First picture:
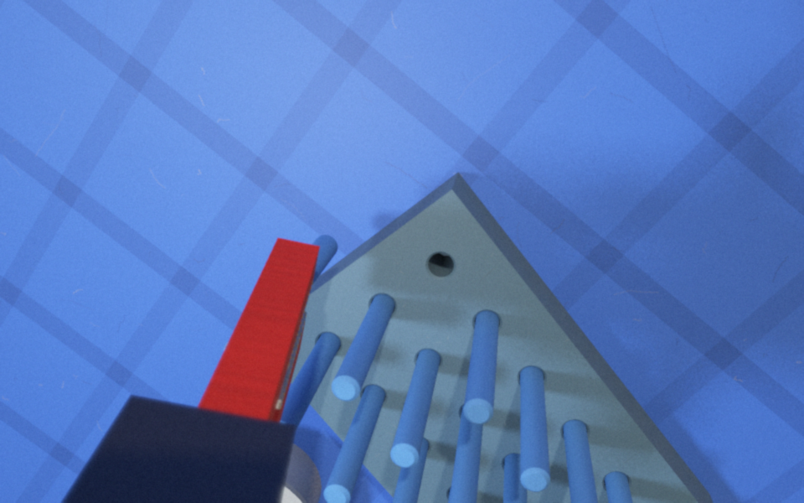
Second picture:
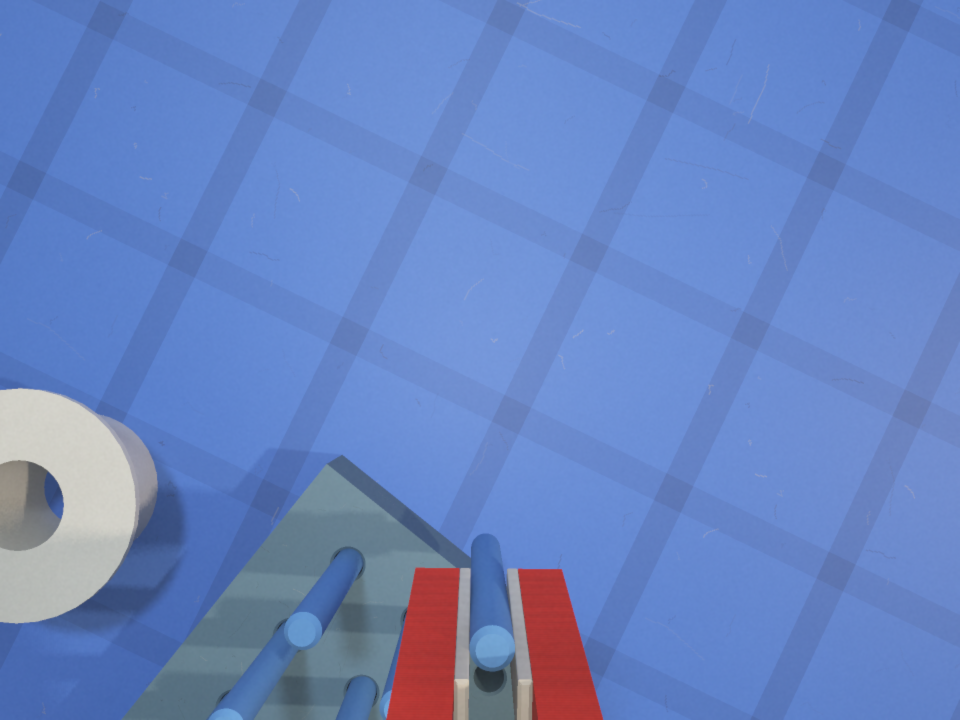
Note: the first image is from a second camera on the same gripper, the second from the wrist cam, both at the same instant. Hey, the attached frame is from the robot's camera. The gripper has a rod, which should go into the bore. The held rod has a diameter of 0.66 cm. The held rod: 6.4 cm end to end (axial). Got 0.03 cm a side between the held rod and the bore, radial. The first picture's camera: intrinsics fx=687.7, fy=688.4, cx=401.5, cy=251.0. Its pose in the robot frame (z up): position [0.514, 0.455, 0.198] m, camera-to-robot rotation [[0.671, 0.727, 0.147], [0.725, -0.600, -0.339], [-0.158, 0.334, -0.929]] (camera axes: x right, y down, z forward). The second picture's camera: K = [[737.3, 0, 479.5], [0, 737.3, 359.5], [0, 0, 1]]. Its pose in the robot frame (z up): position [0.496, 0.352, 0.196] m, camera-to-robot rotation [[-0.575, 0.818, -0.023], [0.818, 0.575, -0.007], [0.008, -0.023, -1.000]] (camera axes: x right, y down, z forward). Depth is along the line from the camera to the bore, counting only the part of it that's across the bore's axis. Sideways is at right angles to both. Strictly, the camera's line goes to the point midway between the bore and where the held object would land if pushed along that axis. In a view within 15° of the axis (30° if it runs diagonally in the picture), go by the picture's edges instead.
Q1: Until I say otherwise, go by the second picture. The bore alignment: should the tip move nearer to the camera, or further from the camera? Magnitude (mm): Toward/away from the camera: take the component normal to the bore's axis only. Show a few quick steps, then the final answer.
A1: The second picture: tip at (485, 546), bore at (488, 678)
The first picture: tip at (326, 245), bore at (440, 265)
Let g be the gap along the axis, d the offset away from the second picture's camera, and s the offset to the right in the second picture
s ≈ 0.9 mm
In the second picture it looks -27.8 mm out along the axis: 0.38 g + 0.93 d - 0.01 s = -27.8
In the first picture it looks 3.5 mm out along the axis: 0.37 g - 0.09 d - 0.93 s = 3.5
Solving: g = 4.1 mm, d = -31.5 mm
Answer: 31.5 mm further
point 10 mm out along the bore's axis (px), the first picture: (436, 279)
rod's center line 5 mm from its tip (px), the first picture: (322, 251)
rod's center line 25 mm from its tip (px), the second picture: (487, 576)
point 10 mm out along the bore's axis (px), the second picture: (489, 696)
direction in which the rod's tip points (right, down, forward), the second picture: [-0.01, 0.02, 1.00]
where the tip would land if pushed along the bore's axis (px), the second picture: (485, 542)
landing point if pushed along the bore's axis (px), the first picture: (330, 240)
